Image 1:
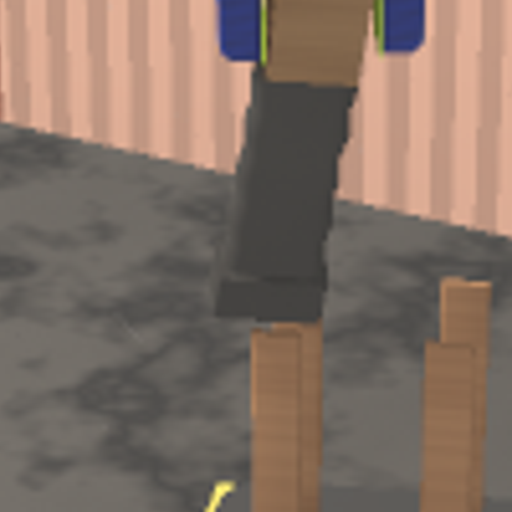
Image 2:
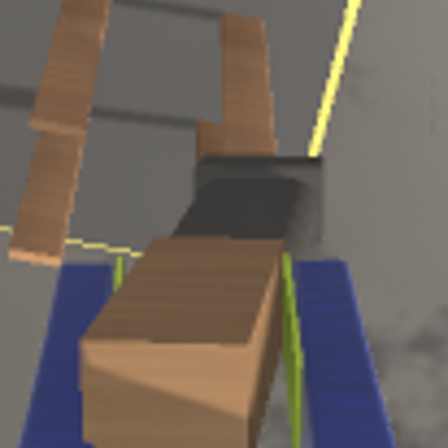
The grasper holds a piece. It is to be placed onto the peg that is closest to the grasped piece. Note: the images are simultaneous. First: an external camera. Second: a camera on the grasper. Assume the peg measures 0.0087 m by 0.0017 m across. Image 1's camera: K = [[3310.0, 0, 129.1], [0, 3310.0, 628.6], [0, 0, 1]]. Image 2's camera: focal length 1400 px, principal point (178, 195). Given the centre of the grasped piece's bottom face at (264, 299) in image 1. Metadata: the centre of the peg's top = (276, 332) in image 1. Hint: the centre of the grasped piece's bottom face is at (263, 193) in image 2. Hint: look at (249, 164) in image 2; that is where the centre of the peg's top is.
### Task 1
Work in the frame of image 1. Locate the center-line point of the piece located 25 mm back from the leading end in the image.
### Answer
(284, 190)

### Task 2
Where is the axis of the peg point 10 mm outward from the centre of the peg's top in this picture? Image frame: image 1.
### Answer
(276, 281)

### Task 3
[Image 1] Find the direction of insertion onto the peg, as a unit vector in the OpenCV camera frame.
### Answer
[0.03, 0.84, 0.55]

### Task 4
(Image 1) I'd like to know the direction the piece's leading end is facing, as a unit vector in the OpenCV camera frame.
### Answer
[-0.10, 0.66, 0.75]

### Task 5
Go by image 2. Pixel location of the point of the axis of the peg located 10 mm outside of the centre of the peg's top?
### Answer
(251, 194)

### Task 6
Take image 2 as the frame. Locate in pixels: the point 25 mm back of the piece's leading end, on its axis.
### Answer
(245, 231)

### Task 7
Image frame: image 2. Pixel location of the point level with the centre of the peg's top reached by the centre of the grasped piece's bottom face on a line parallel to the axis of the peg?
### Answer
(261, 177)

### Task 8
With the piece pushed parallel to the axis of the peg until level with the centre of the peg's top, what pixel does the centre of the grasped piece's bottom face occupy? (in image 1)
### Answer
(264, 326)

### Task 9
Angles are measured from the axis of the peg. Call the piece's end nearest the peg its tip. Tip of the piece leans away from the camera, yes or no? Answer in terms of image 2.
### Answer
Yes

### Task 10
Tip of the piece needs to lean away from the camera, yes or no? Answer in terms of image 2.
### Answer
No

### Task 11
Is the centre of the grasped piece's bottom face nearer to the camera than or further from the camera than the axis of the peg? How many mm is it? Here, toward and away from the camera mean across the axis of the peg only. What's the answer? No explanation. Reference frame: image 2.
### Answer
2.4 mm further

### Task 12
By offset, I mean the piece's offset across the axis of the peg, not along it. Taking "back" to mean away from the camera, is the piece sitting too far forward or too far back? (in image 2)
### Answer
too far back

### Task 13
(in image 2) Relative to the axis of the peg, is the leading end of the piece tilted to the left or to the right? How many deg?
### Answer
6.4° right

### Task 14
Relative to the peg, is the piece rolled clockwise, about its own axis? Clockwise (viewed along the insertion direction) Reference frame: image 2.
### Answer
No

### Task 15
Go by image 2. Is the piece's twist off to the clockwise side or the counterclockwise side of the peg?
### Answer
counterclockwise

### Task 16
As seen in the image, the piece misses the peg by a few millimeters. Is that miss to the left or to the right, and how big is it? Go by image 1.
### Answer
To the left, 2.0 mm

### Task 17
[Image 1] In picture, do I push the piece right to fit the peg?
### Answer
Yes
